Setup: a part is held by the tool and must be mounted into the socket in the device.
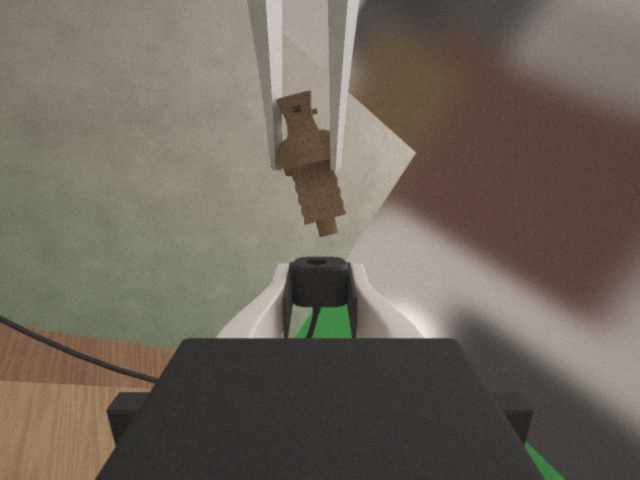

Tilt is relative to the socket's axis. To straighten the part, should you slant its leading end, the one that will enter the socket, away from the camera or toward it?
away
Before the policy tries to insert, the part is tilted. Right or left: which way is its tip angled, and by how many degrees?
Right, 15 degrees
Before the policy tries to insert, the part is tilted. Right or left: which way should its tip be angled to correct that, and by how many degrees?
Left, 15 degrees
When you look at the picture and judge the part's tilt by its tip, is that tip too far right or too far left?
The tip is too far right.
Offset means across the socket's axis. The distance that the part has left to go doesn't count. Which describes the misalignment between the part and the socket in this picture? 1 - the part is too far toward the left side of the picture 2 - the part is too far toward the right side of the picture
2
